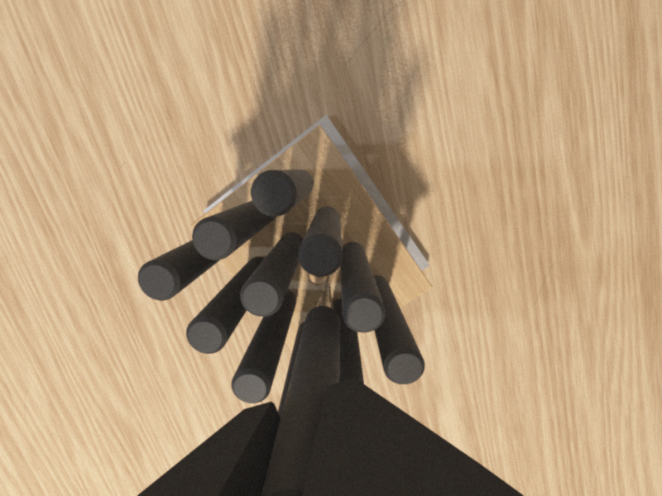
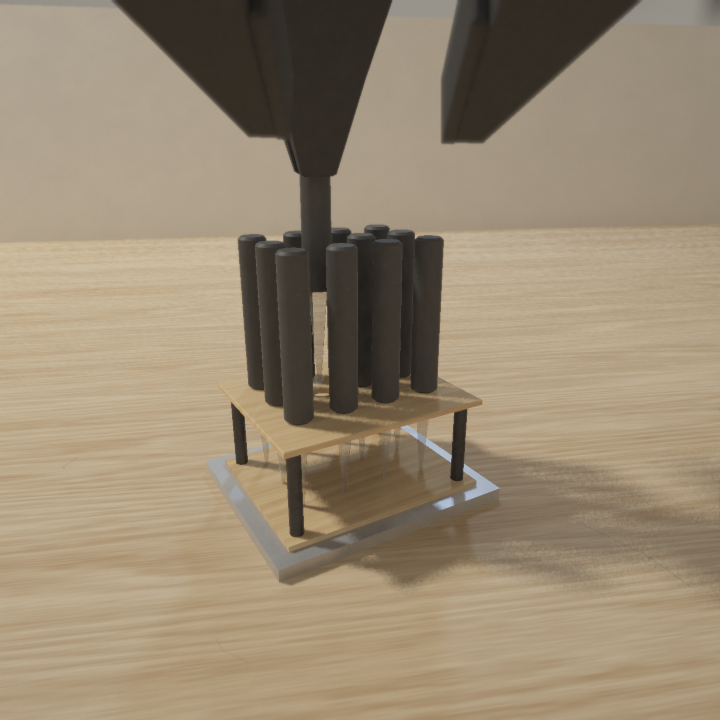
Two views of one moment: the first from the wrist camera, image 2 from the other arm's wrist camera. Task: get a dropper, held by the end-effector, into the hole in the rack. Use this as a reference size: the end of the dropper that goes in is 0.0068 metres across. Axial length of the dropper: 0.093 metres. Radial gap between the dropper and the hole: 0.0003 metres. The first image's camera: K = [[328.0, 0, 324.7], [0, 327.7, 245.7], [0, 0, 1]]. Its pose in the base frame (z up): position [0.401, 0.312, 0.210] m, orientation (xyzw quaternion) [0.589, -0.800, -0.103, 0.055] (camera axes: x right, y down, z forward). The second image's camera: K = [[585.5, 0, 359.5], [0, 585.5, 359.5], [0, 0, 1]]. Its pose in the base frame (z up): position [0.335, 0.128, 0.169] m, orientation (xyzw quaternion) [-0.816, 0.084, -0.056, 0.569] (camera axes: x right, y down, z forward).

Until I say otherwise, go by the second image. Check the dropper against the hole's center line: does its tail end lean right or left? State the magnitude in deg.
0°
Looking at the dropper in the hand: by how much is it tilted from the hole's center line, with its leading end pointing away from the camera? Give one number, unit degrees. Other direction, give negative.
-1
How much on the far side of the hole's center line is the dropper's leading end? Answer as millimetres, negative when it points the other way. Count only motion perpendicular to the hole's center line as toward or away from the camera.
-4.3
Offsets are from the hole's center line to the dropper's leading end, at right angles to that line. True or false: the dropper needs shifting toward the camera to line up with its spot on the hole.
False
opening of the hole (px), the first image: (317, 277)
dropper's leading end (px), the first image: (328, 281)
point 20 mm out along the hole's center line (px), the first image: (314, 294)
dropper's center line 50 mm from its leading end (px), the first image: (319, 348)
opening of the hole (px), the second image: (321, 392)
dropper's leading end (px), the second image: (319, 381)
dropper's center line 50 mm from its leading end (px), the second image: (316, 245)
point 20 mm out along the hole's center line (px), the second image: (320, 342)
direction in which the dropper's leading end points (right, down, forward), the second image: [0.00, 0.94, 0.33]
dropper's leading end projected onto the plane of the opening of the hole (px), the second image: (320, 396)
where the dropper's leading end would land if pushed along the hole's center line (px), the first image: (328, 277)
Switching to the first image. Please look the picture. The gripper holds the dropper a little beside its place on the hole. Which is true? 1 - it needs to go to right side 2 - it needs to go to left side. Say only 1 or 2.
2
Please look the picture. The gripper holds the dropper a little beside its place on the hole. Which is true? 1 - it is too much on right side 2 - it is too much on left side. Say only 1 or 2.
1
